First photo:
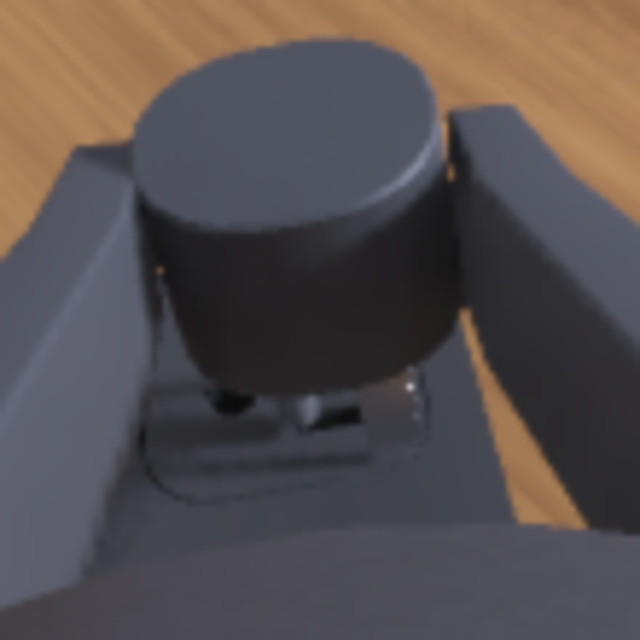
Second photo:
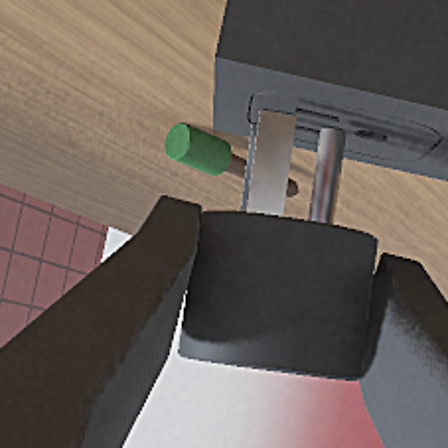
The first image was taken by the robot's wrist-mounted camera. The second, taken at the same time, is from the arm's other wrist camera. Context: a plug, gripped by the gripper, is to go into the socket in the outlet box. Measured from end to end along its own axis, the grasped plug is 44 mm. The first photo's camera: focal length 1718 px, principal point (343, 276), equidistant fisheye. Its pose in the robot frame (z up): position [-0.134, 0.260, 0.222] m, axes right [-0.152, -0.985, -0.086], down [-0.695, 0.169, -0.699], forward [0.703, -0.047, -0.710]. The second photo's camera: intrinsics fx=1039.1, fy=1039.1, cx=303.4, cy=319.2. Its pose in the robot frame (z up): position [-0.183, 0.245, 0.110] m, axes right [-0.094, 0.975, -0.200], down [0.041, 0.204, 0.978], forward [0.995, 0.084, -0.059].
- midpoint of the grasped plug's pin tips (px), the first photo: (347, 408)
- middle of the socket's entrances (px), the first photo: (278, 386)
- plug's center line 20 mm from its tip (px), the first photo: (319, 291)
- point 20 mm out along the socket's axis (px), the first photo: (258, 273)
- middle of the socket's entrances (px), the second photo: (341, 129)
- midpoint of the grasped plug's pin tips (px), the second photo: (301, 123)
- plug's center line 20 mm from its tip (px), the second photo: (286, 233)
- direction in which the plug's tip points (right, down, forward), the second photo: [0.14, -0.99, 0.03]
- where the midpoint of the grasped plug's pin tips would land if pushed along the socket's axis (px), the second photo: (304, 110)
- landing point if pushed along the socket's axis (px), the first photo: (349, 420)

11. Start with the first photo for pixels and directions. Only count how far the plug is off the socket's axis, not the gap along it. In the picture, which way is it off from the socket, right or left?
right

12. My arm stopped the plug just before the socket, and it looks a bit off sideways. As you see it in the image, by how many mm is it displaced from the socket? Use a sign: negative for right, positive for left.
-8.0 mm

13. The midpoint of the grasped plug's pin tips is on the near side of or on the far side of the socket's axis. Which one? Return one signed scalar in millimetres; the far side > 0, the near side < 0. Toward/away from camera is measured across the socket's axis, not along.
-7.2

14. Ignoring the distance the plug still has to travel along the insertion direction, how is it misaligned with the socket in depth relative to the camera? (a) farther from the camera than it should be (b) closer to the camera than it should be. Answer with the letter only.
b

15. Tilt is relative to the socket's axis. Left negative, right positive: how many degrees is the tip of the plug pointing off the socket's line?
4°

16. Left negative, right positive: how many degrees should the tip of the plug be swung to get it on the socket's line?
-4°

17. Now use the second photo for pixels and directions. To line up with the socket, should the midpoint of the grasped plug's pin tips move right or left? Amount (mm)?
7.3 mm right

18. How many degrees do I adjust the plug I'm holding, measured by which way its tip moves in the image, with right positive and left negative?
4°

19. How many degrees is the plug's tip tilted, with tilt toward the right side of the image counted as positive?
-4°
